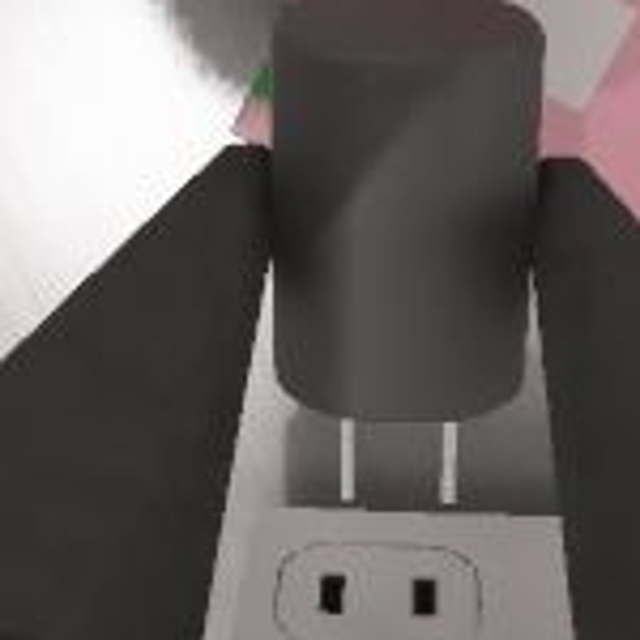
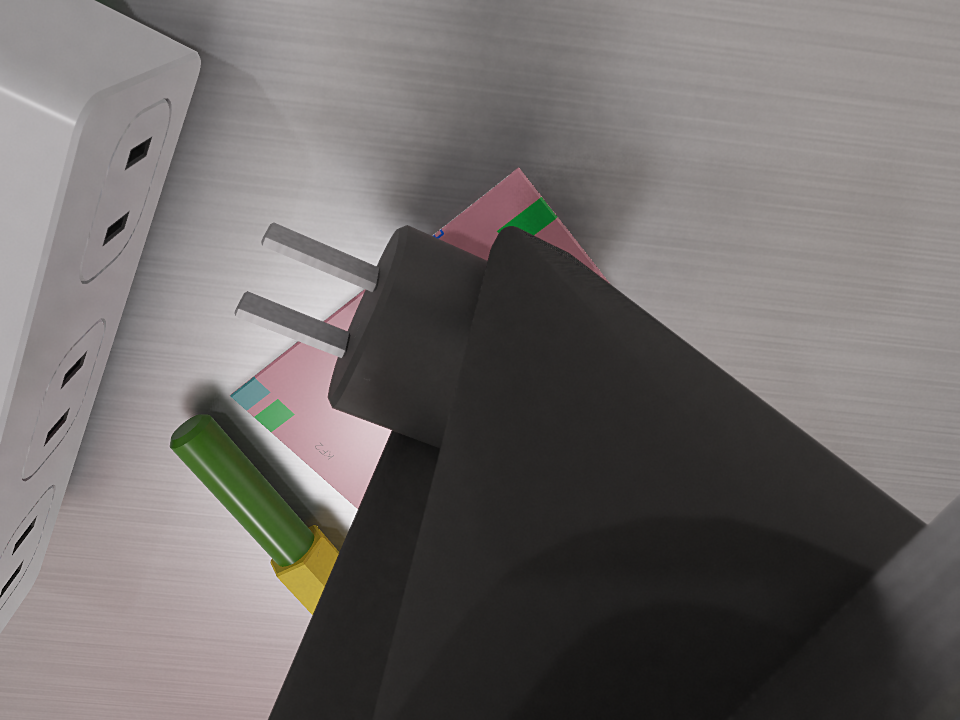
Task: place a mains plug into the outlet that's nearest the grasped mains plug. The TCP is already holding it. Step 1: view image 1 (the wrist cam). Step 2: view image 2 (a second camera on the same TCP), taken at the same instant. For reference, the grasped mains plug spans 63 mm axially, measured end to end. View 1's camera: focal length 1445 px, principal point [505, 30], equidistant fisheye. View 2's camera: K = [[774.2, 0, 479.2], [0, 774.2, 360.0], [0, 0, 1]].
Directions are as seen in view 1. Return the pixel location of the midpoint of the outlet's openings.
[378, 595]
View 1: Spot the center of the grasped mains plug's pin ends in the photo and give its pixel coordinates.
[397, 489]
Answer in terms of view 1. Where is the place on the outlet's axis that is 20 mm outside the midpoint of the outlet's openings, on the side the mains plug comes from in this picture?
[380, 482]
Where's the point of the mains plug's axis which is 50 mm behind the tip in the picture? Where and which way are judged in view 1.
[405, 126]
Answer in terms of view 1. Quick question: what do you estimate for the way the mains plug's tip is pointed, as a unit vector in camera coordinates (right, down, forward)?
[-0.05, 0.95, 0.29]
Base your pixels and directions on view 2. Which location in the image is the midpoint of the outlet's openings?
[127, 191]
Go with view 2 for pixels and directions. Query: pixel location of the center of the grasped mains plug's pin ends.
[252, 268]
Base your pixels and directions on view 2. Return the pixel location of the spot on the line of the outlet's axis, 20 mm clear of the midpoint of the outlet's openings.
[256, 250]
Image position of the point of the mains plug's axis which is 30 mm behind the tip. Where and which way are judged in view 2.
[431, 342]
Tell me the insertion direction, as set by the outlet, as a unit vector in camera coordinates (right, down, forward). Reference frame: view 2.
[-0.89, -0.40, -0.22]
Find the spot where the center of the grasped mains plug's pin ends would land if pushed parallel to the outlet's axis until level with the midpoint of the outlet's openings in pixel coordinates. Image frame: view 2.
[117, 208]
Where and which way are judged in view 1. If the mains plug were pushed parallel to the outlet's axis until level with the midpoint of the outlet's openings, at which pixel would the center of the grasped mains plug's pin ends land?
[394, 606]
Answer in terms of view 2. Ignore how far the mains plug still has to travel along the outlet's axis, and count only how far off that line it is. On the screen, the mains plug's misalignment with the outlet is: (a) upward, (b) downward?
(b) downward
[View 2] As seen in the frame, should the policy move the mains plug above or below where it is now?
Above
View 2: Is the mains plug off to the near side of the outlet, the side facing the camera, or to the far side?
near
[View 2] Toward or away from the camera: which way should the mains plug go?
Away from the camera
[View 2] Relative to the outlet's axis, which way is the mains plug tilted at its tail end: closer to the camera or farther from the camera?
Farther
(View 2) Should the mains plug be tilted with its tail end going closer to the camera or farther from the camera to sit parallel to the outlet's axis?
Closer
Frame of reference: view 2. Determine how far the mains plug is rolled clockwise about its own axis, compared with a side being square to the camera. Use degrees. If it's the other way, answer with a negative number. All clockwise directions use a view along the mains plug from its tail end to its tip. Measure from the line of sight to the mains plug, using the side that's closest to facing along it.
-27
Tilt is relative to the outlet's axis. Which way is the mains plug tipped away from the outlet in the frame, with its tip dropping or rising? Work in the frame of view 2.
dropping
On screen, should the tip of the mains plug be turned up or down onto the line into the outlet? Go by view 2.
up
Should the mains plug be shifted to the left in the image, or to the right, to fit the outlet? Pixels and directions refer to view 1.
It should be shifted to the left.
